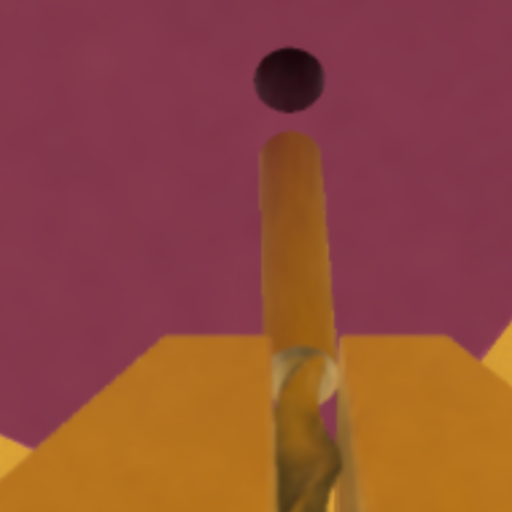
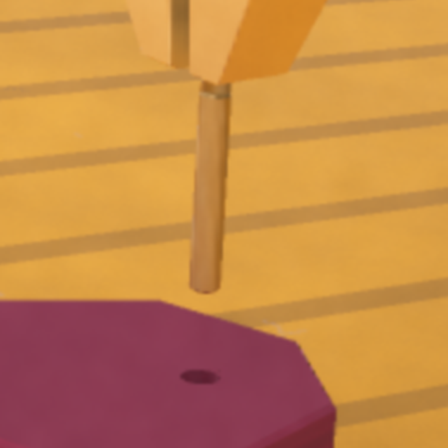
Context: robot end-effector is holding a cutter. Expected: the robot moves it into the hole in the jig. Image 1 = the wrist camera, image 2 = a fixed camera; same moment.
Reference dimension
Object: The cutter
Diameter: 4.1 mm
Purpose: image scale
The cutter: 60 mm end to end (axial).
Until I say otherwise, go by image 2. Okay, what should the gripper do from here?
It's lined up and straight, so guide it straight in.
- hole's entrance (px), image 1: [289, 80]
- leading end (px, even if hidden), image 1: [290, 155]
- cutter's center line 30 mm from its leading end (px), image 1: [302, 413]
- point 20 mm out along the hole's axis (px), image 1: [296, 209]
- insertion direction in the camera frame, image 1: [0.00, -0.49, 0.87]
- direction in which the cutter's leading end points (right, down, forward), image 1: [0.00, -0.50, 0.87]
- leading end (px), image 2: [204, 289]
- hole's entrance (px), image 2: [200, 377]
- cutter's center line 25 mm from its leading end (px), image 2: [214, 106]
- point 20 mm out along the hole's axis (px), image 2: [209, 234]
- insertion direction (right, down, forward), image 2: [-0.12, 0.91, 0.39]
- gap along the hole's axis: 12 mm
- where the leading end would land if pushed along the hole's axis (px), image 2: [198, 376]
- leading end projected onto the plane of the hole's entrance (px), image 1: [286, 80]
